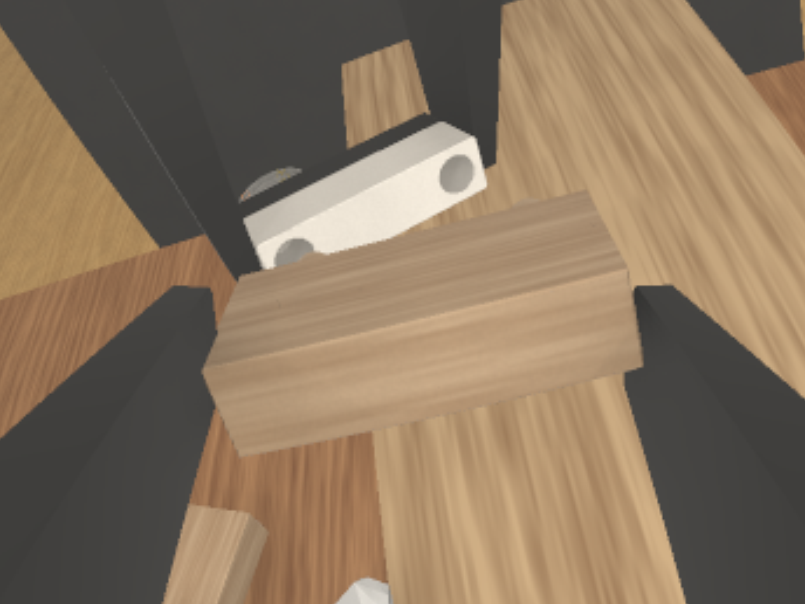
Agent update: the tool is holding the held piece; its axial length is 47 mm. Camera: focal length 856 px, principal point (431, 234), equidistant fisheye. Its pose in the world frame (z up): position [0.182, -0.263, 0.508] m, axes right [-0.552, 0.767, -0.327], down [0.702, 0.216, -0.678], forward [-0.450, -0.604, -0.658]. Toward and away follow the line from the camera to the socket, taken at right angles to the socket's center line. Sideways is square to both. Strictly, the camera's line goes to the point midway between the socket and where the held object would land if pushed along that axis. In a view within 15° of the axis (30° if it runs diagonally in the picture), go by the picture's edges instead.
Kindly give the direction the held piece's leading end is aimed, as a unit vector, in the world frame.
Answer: [-0.68, -0.65, -0.35]
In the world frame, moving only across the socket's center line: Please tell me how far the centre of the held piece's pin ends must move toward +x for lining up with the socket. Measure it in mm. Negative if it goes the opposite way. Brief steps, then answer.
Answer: Move toward the bottom of the picture ≈ 0.7 mm, along [0.90, -0.29, -0.33]
Move further from the camera ≈ 6.7 mm, along [-0.27, 0.23, -0.94]
x: 0.7 × 0.9 + 6.7 × -0.27 = -1.2 mm
So: -1.2
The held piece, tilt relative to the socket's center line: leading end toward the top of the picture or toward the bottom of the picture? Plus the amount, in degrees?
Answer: Up, 18°
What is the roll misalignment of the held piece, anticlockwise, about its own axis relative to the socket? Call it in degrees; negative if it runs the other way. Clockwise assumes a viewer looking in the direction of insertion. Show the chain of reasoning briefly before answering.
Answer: Across its leading end, its midline runs from (297, 274) to (548, 212)
Matched to the socket, that would run from (299, 278) to (547, 207)
So it's rolled about 2° clockwise
So: -2
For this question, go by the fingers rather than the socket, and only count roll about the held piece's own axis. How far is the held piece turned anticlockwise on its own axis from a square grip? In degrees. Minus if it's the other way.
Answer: 15
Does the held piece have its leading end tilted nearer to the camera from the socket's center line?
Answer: No
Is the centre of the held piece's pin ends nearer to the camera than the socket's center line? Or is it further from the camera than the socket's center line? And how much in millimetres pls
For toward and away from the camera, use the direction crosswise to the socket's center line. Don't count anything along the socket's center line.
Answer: Nearer, 6.7 mm
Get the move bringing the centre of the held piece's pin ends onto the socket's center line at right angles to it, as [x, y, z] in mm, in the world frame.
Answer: [-1.1, 1.3, -6.5]
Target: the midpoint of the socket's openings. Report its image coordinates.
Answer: (379, 215)
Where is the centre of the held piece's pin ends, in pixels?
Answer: (421, 243)
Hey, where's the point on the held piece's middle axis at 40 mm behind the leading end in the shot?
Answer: (422, 347)
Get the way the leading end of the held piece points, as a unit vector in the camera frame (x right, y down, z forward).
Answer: [-0.01, -0.38, 0.92]
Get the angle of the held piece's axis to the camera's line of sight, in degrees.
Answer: 23°
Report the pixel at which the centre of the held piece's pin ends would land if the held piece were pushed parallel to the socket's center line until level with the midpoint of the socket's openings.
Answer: (361, 197)
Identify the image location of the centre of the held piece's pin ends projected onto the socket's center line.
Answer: (440, 263)
